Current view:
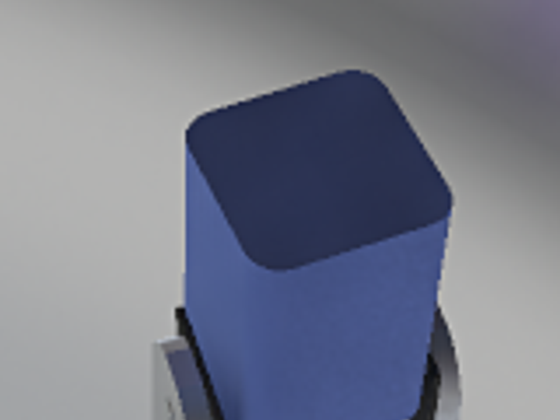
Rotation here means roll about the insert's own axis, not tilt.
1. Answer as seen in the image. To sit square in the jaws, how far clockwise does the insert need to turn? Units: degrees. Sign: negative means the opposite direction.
6

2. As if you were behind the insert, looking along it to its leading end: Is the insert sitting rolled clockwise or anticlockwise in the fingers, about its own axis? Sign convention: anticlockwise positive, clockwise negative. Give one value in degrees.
-6

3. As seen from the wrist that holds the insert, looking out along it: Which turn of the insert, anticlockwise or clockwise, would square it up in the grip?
Anticlockwise
